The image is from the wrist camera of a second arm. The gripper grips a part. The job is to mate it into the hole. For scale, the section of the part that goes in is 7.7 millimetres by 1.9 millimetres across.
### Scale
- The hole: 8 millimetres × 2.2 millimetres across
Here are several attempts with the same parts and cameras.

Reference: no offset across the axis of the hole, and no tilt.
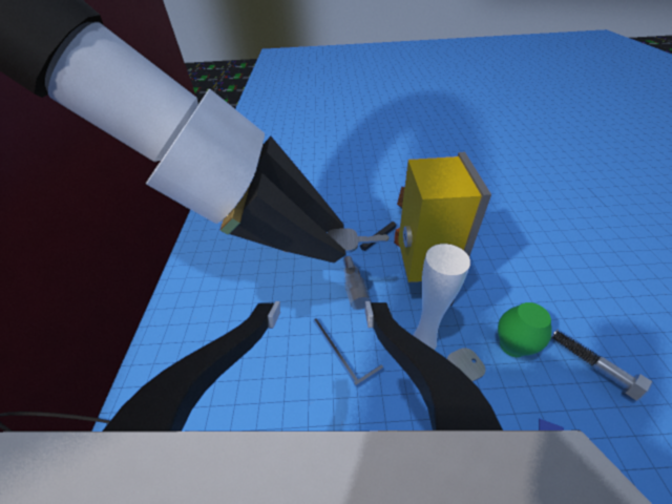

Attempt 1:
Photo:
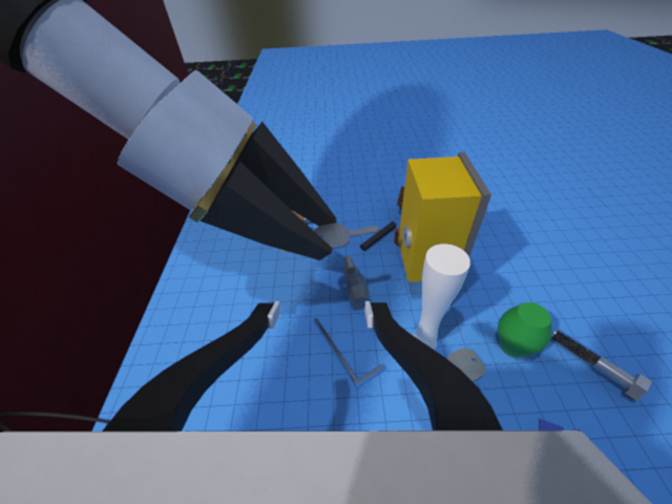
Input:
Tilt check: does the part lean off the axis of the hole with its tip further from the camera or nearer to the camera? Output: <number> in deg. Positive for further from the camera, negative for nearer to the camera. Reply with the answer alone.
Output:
8

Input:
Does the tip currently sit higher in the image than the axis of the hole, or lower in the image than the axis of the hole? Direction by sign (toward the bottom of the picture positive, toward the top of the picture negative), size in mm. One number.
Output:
-8
